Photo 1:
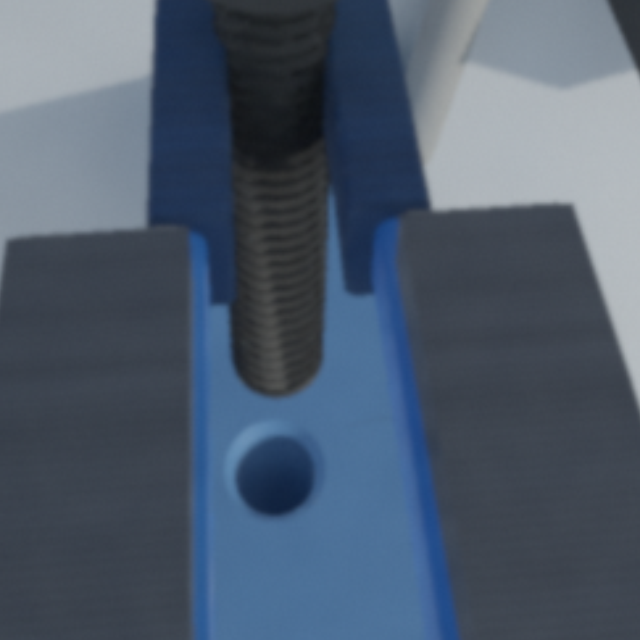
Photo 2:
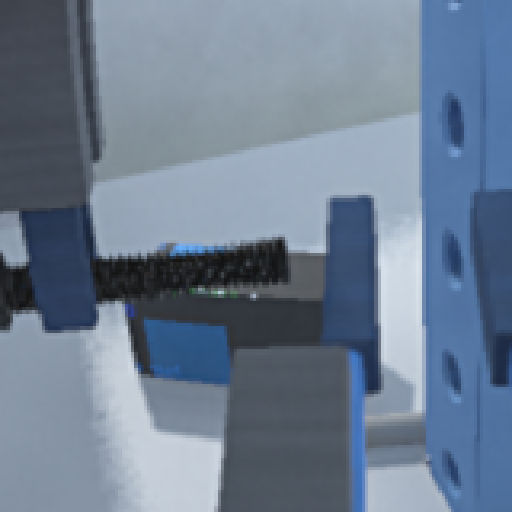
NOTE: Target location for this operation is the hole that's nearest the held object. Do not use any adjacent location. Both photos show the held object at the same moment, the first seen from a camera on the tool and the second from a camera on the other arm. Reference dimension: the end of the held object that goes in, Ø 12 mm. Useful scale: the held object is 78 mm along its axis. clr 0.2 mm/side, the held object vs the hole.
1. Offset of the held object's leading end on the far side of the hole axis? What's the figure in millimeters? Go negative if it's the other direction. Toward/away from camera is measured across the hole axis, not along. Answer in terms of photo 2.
-2.4

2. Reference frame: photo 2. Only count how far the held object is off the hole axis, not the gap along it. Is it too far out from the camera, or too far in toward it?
Too far in toward the camera, 2.4 mm.

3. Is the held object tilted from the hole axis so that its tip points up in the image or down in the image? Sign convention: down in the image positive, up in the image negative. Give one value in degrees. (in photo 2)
0
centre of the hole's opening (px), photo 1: [275, 469]
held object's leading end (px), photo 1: [277, 356]
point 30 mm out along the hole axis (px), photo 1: [274, 359]
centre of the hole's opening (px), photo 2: [451, 259]
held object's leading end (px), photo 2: [286, 259]
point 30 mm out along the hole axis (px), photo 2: [332, 276]
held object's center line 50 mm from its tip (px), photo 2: [73, 283]
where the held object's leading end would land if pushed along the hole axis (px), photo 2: [451, 237]
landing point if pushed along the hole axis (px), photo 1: [277, 508]

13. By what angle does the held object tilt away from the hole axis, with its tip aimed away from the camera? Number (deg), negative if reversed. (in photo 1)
0
